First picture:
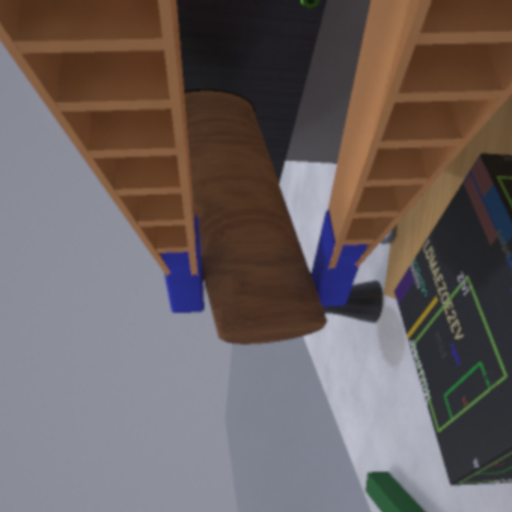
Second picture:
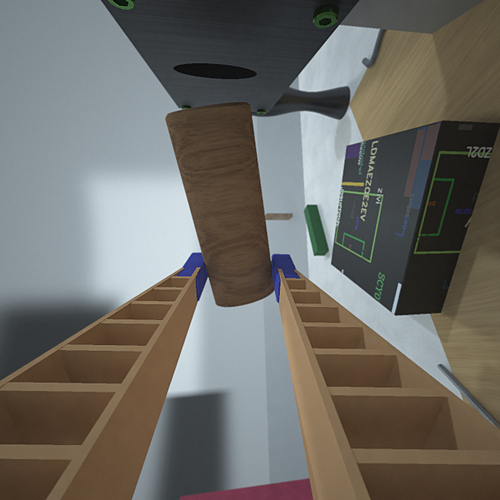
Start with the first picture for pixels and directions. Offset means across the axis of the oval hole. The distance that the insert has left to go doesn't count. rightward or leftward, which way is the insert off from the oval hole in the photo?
leftward
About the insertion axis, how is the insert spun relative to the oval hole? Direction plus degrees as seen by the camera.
CW 5°
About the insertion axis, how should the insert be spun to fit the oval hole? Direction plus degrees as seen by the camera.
CCW 5°
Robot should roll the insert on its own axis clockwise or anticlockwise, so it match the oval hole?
anticlockwise
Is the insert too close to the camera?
Yes.
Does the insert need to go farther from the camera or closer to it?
Farther from the camera, by 10.3 mm.
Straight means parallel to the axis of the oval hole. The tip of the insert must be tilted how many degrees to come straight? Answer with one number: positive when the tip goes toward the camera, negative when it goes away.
-5°
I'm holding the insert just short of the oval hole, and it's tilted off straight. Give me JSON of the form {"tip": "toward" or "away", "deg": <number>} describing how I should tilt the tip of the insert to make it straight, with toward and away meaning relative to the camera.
{"tip": "away", "deg": 5}
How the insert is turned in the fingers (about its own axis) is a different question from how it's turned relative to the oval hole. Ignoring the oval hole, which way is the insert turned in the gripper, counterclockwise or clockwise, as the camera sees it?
It's turned clockwise in the gripper.
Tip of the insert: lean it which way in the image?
Right
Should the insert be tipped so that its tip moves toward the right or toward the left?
Its tip should move toward the right.
